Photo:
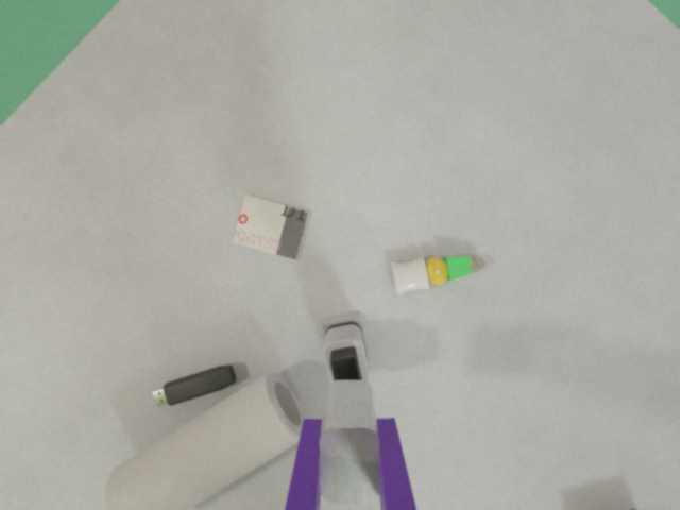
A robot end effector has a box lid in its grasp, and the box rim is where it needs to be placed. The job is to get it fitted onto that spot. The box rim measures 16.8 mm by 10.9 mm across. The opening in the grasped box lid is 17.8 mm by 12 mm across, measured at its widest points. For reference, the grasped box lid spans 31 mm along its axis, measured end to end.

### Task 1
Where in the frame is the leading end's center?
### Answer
(349, 410)

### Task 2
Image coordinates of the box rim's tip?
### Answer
(346, 376)

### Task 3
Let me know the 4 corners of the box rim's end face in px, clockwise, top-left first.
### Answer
(328, 358), (356, 353), (364, 393), (337, 398)

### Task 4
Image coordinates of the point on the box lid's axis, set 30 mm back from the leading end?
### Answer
(349, 465)

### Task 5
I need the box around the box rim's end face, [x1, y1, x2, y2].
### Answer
[328, 353, 364, 398]

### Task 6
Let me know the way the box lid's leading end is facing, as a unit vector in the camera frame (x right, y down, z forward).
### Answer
[0.01, -0.12, 0.99]

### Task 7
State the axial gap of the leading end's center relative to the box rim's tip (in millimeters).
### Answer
24.6 mm

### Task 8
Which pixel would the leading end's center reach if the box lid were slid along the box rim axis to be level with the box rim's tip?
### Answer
(348, 380)

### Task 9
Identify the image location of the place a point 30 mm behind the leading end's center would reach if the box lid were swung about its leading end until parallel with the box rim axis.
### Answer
(349, 465)

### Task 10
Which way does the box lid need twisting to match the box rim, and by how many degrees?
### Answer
Counterclockwise, 10°

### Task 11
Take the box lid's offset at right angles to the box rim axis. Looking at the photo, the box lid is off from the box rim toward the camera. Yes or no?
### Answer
No
